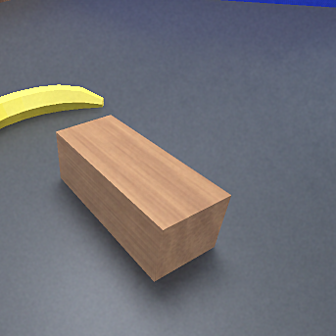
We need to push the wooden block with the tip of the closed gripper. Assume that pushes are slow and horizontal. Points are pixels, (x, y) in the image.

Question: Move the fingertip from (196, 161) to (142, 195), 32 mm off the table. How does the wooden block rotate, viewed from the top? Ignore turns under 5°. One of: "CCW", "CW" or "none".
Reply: CW
